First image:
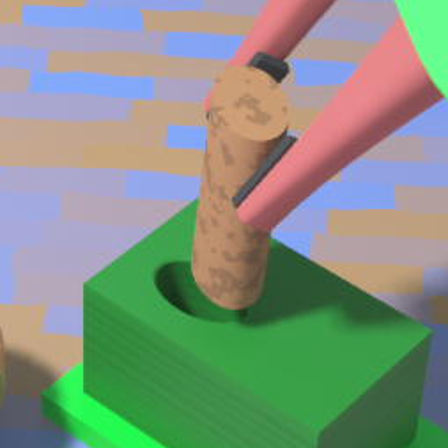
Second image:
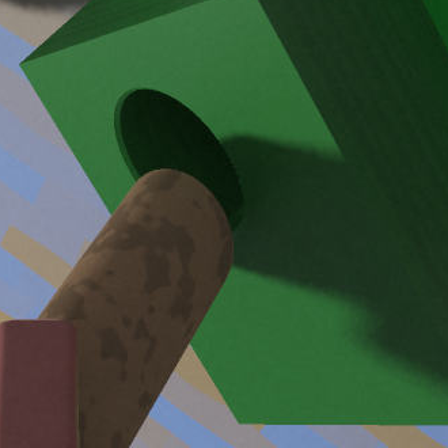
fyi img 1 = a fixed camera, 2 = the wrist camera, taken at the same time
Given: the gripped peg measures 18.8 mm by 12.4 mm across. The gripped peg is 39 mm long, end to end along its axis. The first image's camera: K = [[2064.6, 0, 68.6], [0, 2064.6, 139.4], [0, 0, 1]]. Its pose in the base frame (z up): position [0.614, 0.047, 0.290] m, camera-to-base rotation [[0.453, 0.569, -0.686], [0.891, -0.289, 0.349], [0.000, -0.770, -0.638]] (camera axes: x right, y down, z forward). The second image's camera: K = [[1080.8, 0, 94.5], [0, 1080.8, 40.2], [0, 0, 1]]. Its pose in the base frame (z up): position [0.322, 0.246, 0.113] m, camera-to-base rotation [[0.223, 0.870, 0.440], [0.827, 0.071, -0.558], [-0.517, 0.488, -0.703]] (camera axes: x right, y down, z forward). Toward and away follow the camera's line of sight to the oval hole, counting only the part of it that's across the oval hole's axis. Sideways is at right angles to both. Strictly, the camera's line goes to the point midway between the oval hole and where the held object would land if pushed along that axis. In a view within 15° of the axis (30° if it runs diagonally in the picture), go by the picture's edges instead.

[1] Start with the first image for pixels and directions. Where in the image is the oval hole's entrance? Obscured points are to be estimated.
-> x=202, y=289

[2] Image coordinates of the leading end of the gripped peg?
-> x=227, y=270

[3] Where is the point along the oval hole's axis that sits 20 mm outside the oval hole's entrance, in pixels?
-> x=206, y=205

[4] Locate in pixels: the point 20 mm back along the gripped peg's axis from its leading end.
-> x=238, y=188

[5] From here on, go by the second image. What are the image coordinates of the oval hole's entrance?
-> x=178, y=166

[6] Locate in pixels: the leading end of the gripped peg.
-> x=177, y=236

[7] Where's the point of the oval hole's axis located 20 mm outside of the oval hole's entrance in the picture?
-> x=80, y=287

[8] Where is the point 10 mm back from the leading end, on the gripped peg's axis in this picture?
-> x=132, y=305

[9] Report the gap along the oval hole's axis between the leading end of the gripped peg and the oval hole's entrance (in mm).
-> 6.6

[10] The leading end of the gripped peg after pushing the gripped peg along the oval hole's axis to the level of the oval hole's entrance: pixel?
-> x=206, y=198

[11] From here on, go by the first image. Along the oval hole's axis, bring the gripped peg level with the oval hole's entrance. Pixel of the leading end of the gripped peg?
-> x=225, y=297

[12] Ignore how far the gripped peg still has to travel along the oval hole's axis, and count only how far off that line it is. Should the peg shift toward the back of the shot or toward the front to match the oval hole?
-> Toward the back

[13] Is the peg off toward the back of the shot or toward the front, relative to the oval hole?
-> Toward the front

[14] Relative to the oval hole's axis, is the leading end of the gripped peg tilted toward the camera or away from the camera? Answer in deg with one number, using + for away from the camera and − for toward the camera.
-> 2

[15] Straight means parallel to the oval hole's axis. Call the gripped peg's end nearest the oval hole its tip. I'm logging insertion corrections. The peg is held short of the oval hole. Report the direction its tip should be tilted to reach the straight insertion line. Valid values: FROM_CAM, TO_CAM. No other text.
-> TO_CAM

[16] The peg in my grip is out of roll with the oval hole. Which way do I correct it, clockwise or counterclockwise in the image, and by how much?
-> Counterclockwise, by 38°.

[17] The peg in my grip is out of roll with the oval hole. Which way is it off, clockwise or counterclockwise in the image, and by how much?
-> Clockwise, by 38°.

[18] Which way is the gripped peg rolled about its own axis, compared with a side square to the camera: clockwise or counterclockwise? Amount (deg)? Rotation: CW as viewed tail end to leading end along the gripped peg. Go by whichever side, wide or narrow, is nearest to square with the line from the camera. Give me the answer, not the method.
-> 18 degrees counterclockwise

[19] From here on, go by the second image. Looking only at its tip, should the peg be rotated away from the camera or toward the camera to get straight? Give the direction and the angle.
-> Away from the camera, 2°

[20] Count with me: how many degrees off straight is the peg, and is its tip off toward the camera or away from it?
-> 2 degrees, toward the camera.

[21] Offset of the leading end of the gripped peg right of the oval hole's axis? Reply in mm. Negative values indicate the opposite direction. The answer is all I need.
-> 4.4

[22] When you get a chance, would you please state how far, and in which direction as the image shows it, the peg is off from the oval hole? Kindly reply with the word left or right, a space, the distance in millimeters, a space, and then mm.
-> right 4.4 mm
